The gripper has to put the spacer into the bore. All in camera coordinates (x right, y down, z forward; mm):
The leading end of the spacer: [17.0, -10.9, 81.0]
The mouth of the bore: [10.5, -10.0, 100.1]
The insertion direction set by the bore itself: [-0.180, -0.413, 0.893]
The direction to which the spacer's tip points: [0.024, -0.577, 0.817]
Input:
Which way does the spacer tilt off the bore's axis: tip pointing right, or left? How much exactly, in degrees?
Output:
right, 11.5°
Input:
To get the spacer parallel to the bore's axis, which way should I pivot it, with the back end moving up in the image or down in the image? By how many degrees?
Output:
up, 10.4°
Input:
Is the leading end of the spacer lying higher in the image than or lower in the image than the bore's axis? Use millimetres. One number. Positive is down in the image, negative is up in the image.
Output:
-8.8
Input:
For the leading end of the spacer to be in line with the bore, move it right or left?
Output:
left
